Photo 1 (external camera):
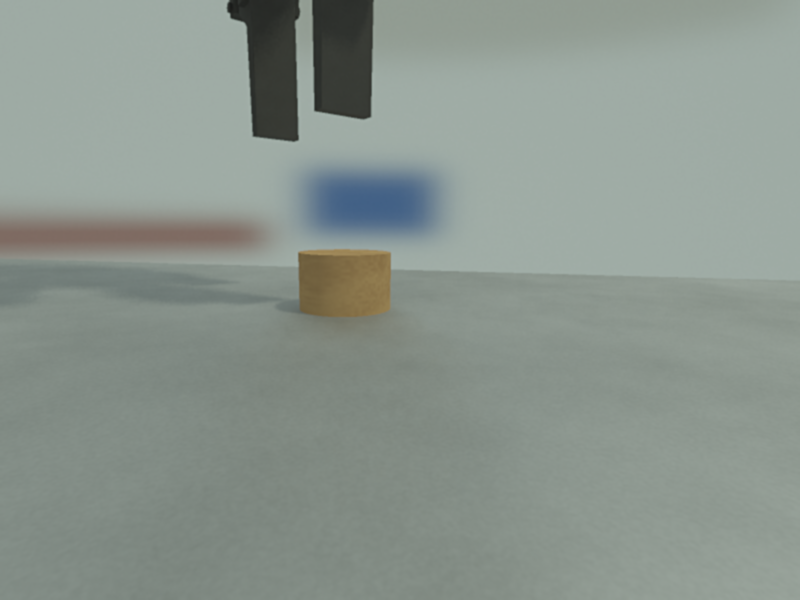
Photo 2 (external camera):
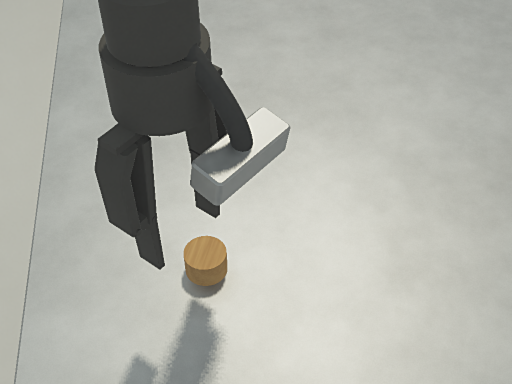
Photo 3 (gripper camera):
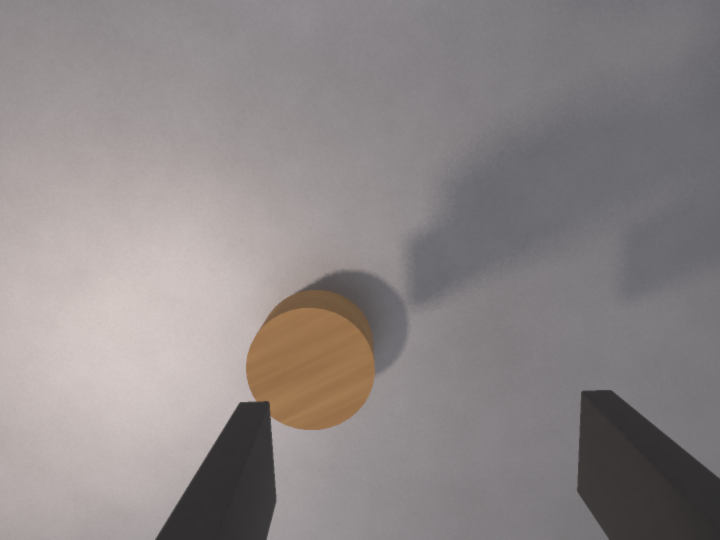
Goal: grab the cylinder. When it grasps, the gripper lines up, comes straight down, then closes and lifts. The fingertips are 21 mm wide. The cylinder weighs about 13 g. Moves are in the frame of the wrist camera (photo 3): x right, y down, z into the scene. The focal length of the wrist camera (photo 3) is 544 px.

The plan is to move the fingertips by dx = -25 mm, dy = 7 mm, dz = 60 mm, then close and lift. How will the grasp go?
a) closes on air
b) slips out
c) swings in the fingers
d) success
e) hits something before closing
d
